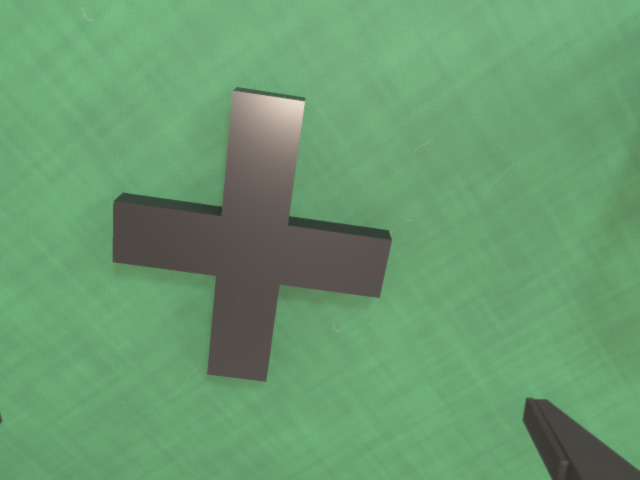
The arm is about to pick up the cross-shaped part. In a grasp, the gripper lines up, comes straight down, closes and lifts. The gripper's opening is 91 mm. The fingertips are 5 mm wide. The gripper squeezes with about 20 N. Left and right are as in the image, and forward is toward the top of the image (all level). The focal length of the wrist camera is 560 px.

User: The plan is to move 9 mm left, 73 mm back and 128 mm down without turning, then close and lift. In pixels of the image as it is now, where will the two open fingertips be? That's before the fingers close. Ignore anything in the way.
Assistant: (170, 354) and (380, 354)

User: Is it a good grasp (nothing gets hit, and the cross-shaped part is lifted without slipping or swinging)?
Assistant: Yes
